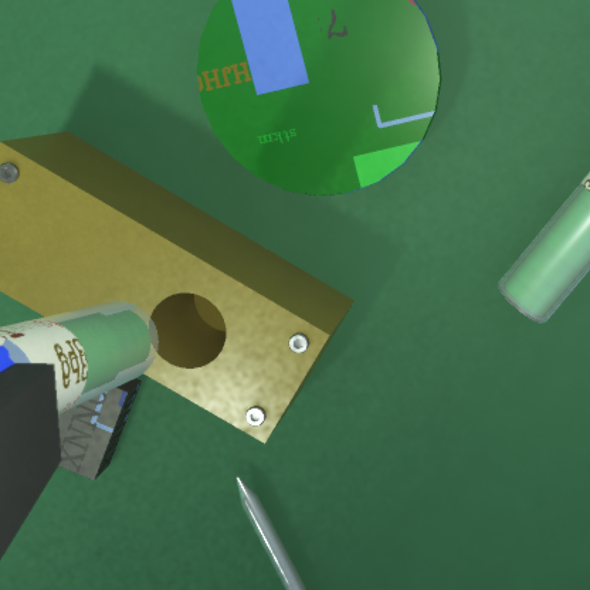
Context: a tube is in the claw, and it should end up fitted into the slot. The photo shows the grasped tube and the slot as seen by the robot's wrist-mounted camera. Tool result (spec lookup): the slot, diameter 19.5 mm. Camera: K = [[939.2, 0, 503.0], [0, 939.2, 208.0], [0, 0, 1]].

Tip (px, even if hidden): [119, 341]
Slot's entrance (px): [187, 331]
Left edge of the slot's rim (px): [148, 330]
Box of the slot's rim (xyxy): [148, 293, 226, 368]
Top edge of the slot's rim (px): [185, 292]
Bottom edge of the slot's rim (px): [189, 368]
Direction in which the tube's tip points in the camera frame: [-0.02, 0.01, 1.00]
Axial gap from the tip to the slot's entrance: 37.2 mm
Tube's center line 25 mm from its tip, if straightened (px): [60, 381]
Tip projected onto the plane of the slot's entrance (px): [184, 297]
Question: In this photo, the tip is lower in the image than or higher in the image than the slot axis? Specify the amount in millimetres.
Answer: Higher, 8.7 mm
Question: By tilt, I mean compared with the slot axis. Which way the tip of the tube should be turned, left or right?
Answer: It should be turned to the right.
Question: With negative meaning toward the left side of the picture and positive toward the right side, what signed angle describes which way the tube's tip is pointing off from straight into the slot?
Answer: -3°
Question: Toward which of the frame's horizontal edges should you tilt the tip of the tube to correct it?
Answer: Toward the top edge
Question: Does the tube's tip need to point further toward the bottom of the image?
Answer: No
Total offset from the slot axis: 8.7 mm
